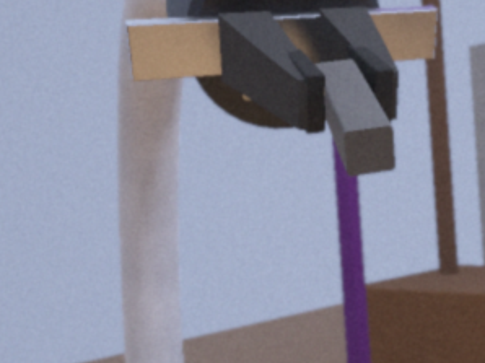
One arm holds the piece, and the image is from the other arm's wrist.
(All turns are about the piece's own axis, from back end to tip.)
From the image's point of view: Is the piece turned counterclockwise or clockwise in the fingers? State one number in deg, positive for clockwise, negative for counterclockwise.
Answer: -6
